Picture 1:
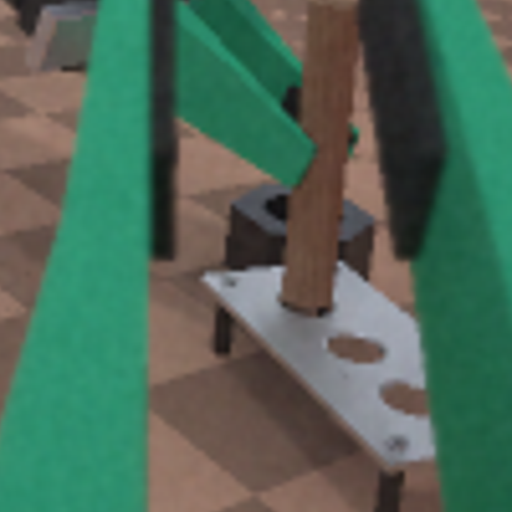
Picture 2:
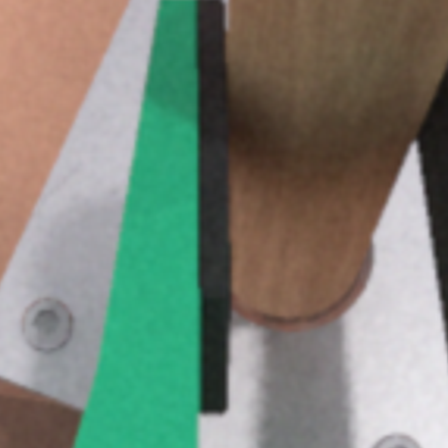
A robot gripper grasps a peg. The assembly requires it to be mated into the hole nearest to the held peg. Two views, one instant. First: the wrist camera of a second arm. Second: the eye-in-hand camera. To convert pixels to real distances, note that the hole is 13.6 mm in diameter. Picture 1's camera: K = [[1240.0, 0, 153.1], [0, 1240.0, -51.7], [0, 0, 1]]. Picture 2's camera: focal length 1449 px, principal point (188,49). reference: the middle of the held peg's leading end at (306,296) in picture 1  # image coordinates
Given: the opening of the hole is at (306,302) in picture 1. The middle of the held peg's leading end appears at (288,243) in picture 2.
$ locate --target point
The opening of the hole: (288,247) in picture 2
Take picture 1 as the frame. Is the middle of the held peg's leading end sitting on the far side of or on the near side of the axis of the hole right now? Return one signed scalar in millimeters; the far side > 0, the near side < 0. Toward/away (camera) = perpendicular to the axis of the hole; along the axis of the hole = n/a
0.2
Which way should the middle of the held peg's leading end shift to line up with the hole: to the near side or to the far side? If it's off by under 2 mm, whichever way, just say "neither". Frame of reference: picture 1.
neither
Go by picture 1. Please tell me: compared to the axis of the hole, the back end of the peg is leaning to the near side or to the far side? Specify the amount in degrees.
Far side, 1.2 deg
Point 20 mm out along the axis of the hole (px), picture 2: (305,168)
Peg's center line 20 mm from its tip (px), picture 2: (305,172)
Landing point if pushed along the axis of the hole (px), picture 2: (287,248)
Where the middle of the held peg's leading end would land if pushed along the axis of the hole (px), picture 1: (306,302)
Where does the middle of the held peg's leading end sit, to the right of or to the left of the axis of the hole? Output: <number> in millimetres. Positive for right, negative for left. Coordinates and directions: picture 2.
-0.1
